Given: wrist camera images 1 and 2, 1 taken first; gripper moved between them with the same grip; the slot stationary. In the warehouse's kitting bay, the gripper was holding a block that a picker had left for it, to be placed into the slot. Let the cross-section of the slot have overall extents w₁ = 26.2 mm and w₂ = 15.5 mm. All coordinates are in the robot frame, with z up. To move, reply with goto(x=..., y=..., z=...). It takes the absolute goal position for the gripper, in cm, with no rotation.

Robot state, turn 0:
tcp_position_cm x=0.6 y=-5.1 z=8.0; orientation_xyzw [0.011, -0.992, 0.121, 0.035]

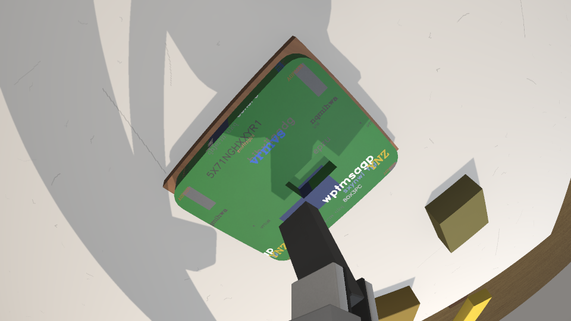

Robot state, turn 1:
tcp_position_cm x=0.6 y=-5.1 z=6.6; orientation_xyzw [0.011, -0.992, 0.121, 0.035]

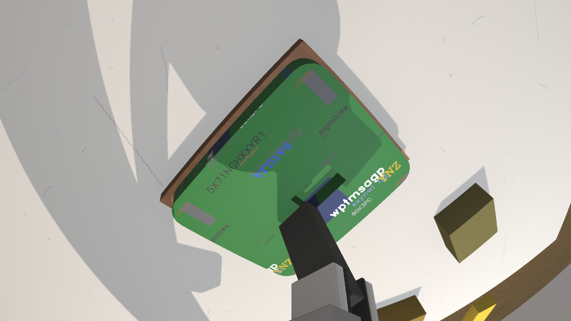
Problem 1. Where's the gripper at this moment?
x=0.6 y=-5.1 z=6.6
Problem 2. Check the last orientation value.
[0.011, -0.992, 0.121, 0.035]
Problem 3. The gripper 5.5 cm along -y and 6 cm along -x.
goto(x=-5.4, y=-10.6, z=6.6)
